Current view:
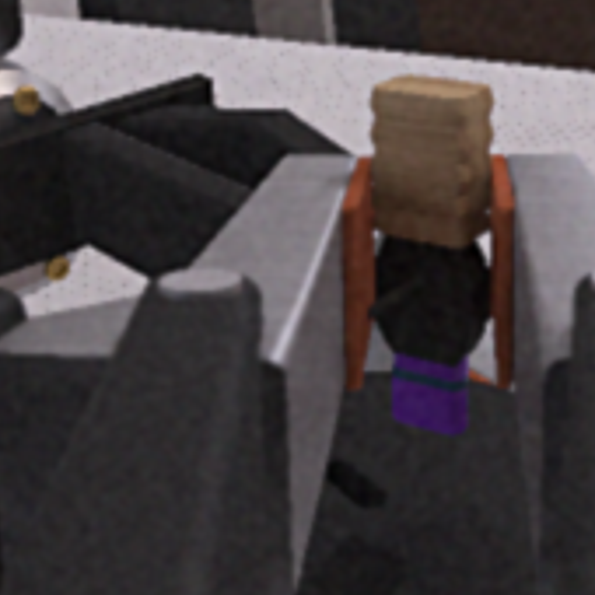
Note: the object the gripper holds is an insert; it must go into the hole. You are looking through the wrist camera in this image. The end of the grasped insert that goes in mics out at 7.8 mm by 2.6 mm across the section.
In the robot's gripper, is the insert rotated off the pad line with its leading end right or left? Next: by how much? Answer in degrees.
Left, 1°
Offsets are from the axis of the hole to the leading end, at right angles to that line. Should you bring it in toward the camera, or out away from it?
In toward the camera
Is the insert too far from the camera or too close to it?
Too far from the camera, by 1.4 mm.
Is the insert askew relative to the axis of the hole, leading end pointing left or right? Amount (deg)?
Left, 2°
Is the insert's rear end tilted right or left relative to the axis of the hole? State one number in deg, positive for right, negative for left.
2
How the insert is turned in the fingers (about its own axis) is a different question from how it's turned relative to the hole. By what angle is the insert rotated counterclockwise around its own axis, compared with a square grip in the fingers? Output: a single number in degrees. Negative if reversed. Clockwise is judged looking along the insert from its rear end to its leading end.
-29
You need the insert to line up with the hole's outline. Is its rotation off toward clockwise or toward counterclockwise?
It's off toward counterclockwise.
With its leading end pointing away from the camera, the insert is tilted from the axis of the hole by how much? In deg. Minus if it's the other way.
-10
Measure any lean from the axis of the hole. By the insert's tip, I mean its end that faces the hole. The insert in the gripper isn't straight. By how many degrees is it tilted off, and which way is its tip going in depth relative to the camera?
10°, tip toward the camera
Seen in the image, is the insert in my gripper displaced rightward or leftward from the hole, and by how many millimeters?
Rightward, 7.5 mm
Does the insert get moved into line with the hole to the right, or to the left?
left
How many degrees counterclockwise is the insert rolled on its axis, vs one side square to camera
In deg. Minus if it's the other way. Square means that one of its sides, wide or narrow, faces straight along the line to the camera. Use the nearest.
-29
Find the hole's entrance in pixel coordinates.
(354, 483)
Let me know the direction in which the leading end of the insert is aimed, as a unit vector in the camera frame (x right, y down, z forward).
[0.02, 0.98, 0.20]
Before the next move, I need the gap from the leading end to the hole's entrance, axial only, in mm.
6.2 mm
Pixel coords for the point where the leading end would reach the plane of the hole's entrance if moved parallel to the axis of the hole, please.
(430, 472)
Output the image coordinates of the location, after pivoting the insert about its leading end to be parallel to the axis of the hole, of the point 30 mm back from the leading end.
(425, 144)
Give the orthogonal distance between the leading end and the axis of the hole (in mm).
7.6 mm
